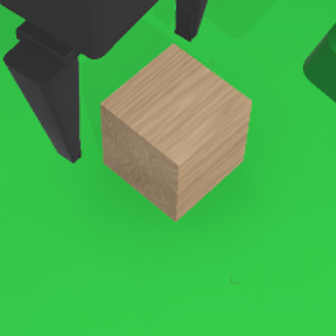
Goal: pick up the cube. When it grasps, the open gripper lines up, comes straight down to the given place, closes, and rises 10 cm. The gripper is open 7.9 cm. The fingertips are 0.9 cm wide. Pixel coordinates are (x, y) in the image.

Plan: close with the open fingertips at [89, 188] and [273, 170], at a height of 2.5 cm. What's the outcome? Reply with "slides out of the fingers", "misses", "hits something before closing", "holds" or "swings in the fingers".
slides out of the fingers
